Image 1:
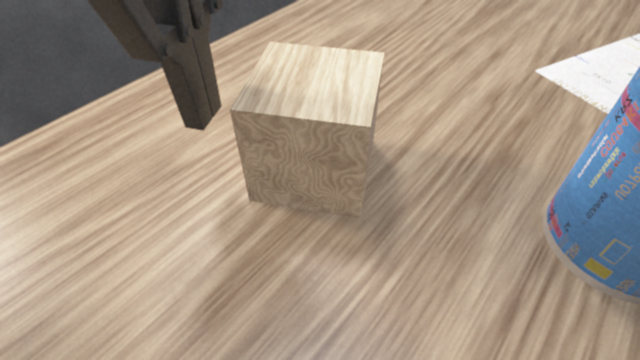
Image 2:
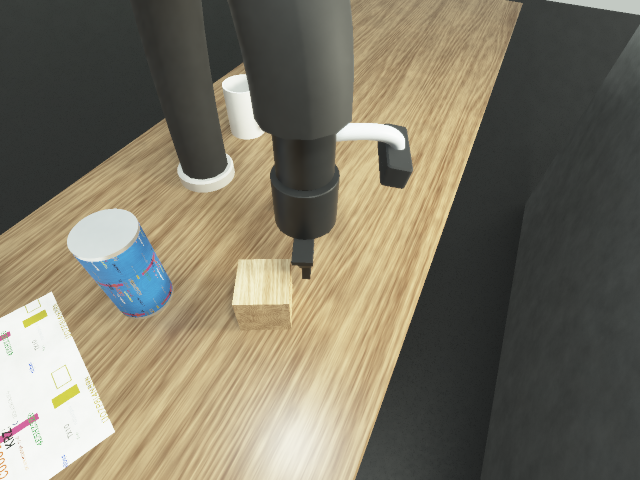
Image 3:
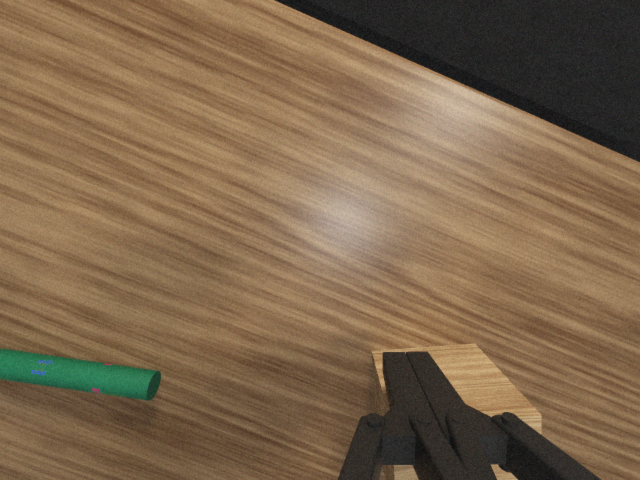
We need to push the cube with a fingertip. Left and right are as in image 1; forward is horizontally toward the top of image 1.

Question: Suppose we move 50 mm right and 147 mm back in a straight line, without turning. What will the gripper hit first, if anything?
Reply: Nothing
